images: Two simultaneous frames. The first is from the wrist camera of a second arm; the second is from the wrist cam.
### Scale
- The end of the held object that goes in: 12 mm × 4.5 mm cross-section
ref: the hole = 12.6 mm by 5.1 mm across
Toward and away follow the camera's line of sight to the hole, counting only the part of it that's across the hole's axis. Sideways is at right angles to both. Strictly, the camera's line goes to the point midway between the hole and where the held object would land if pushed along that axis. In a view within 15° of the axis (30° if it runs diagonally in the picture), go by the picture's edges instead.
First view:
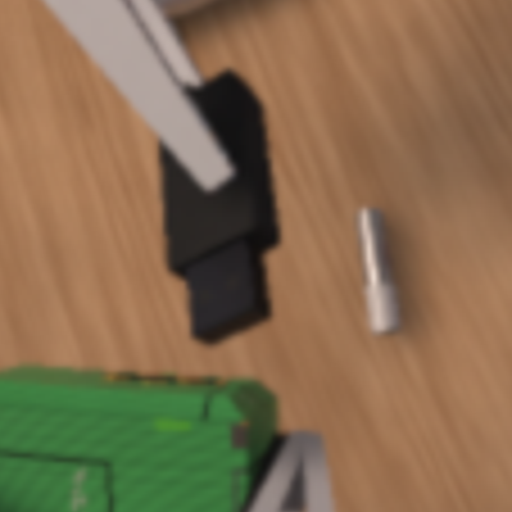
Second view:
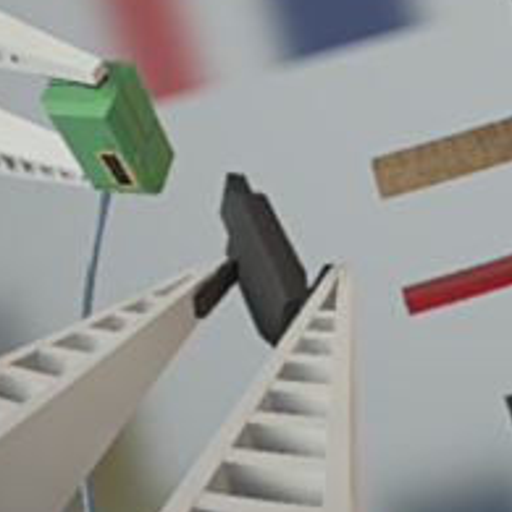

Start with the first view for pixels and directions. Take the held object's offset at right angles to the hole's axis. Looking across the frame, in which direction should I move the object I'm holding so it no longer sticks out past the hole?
To the left.

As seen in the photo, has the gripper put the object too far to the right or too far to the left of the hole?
It has put it too far to the right.

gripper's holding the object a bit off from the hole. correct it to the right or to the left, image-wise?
to the left

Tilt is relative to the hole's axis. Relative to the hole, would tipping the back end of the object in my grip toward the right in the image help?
Yes

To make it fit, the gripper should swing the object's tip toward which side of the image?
Left

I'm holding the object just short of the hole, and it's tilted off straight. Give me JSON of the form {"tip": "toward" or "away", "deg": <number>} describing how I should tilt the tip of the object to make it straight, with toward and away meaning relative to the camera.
{"tip": "away", "deg": 33.4}

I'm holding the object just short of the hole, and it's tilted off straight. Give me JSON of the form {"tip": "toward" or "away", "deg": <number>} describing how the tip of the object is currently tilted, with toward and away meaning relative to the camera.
{"tip": "toward", "deg": 33.4}

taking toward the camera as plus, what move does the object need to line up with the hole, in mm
+30.8 mm

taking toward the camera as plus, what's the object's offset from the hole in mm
-30.8 mm

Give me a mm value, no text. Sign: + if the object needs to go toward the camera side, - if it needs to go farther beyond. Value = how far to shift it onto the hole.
30.8
